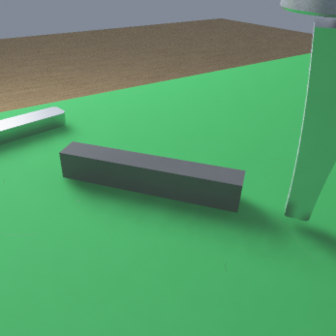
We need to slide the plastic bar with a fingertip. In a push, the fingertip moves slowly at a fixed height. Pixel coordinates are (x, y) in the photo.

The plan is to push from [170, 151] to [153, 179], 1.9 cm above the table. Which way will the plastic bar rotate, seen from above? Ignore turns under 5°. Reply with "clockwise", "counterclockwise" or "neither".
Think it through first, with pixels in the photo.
In the photo, it goes mostly down.
The center of mass is at [148, 174]. Projected to the push's height, it's at [148, 166].
The push's line passes right of the center of mass.
Pushing down, right of the center of mass, turns it clockwise.
Answer: clockwise
